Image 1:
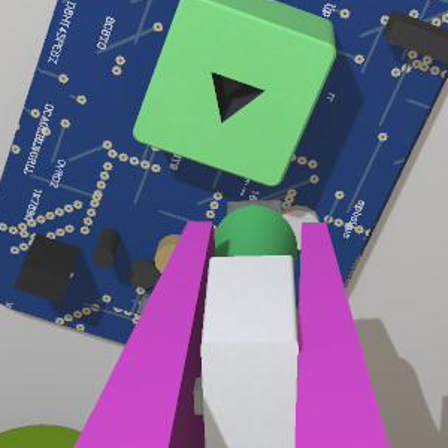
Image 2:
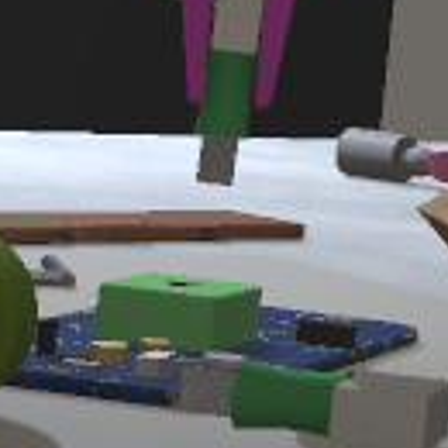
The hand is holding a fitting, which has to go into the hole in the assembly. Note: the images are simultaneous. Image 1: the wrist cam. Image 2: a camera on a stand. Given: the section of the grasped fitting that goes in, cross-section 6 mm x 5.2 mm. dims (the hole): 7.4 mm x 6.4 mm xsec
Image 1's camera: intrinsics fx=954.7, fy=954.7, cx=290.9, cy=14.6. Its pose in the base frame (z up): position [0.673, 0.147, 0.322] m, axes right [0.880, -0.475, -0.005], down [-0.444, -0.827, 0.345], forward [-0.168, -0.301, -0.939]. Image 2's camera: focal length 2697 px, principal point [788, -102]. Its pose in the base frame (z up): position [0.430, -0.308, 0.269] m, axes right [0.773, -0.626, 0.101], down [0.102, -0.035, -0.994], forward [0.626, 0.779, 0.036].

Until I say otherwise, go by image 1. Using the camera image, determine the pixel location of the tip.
[254, 213]

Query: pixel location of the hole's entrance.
[232, 95]

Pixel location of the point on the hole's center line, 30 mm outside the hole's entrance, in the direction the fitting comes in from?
[213, 224]

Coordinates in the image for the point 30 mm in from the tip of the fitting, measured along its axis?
[252, 391]

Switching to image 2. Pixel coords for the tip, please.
[214, 184]

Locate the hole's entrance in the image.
[182, 284]

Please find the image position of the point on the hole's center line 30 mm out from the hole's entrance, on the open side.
[201, 106]

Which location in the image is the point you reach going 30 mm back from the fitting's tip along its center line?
[240, 4]

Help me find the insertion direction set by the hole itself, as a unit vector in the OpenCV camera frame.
[-0.10, 0.99, -0.04]

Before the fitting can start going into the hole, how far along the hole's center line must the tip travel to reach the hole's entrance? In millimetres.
18 mm

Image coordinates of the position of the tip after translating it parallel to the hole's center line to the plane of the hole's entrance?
[202, 291]

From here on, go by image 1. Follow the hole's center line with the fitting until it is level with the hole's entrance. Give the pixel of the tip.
[260, 140]

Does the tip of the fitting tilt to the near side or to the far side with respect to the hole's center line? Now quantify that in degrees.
far side, 4°

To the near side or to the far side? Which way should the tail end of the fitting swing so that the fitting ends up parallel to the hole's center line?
far side

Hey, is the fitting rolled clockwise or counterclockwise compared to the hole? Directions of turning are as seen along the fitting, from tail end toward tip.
counterclockwise

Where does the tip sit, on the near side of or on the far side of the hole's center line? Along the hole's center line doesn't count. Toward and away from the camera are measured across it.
far side

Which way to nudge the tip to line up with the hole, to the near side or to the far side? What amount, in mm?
near side, 6 mm

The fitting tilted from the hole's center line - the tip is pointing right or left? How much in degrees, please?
left, 2°

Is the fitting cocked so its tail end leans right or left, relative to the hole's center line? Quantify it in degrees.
right, 2°
